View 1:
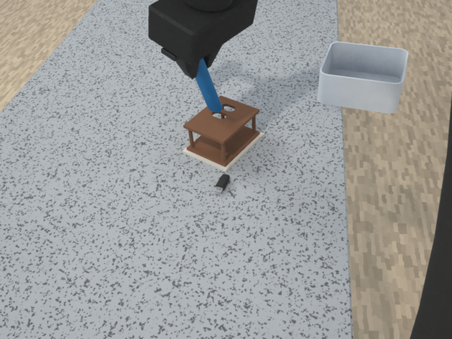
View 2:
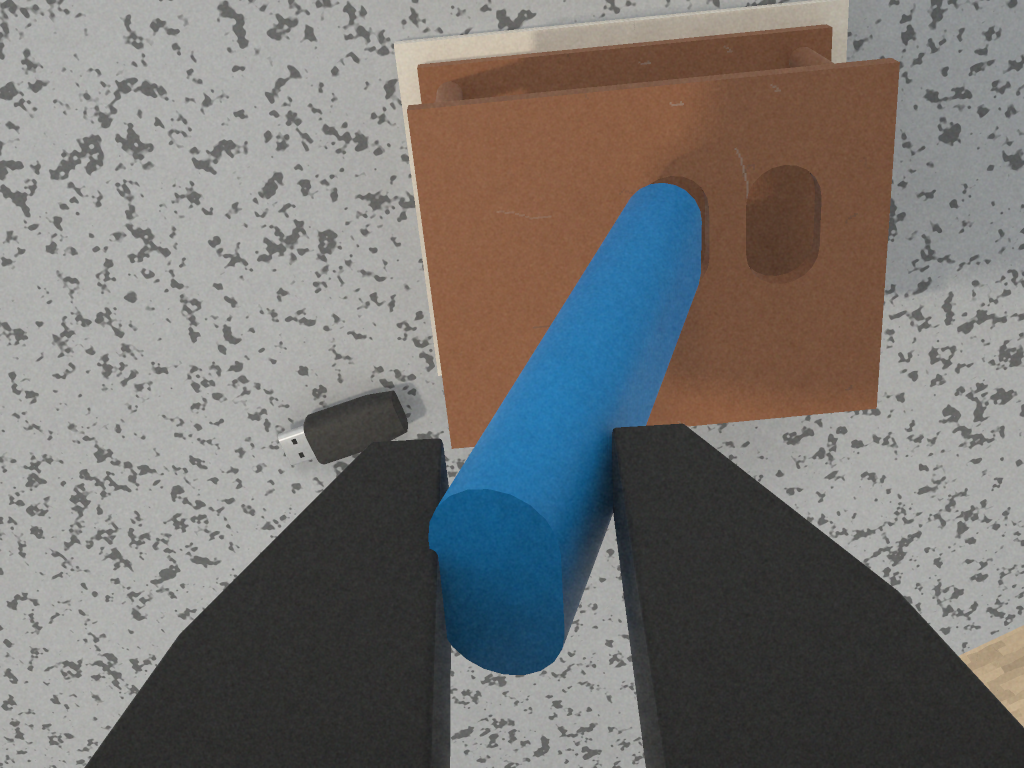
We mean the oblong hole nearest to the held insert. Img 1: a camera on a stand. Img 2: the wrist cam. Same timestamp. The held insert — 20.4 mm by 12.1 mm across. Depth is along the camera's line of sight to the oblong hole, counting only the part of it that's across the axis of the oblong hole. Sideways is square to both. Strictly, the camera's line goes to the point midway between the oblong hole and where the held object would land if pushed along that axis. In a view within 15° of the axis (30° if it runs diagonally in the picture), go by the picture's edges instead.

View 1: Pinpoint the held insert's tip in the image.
(215,107)

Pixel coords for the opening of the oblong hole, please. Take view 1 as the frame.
(219,114)

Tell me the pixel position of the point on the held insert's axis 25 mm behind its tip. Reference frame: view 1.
(209,94)

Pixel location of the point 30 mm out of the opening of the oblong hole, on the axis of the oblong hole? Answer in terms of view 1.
(217,94)

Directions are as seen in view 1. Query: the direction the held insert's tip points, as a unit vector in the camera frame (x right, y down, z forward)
[0.24, 0.52, 0.82]

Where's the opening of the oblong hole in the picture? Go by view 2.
(672,236)

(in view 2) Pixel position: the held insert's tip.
(662,246)

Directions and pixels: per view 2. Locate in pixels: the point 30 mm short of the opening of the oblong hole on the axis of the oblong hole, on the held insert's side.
(706,304)

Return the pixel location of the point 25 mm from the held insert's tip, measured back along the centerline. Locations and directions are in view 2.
(631,308)

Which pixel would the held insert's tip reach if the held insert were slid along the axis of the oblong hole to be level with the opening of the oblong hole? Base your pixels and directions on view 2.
(651,222)

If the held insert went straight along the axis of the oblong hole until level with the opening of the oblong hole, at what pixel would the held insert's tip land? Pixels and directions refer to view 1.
(215,115)

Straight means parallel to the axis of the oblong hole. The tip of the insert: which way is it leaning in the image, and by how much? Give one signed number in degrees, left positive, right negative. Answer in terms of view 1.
-12°

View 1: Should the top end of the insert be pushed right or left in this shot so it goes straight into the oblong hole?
Right.

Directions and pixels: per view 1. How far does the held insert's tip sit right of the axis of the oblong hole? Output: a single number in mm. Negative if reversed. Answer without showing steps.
-4.4

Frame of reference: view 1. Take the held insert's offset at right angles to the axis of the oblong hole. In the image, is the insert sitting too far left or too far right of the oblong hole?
Left

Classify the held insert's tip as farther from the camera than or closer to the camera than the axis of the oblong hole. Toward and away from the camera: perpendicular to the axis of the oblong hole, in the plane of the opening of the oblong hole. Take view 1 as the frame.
Closer

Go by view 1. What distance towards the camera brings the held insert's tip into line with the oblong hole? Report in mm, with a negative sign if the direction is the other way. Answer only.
-0.8

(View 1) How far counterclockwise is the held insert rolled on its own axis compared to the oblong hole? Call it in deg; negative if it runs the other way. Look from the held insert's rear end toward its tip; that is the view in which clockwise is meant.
-2

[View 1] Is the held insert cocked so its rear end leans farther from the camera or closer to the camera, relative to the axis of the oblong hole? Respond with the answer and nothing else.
Closer

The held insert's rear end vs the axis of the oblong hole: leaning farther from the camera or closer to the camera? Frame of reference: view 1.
Closer
